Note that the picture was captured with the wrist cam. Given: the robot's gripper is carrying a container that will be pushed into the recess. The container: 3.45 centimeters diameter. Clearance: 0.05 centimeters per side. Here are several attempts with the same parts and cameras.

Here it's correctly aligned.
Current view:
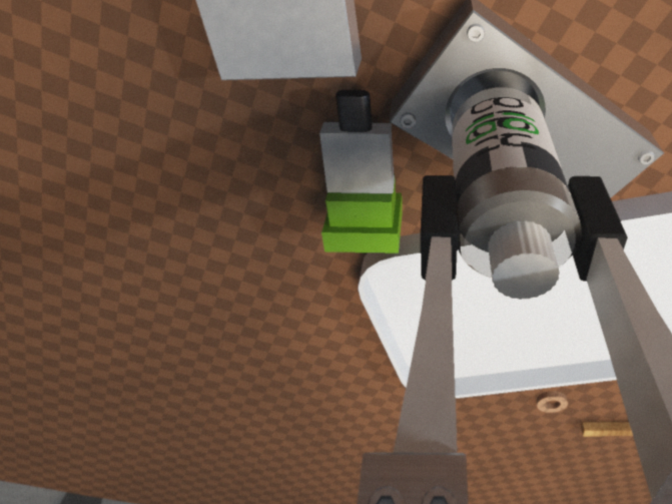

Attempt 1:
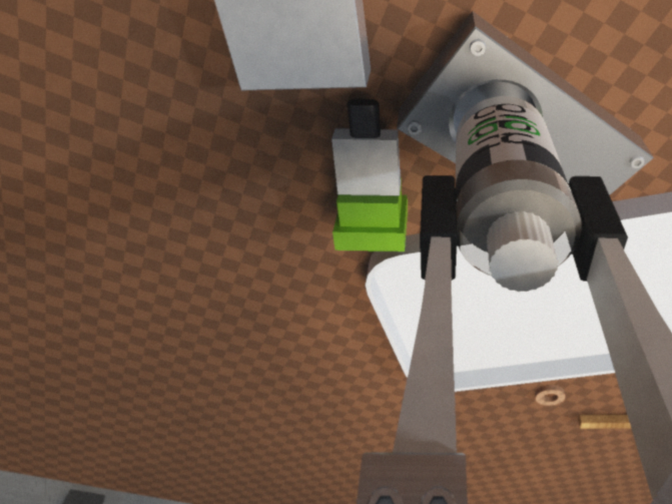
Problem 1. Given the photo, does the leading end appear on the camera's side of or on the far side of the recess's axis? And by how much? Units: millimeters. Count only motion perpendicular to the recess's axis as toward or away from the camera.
5 mm to the camera's side
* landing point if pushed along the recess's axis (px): (496, 112)
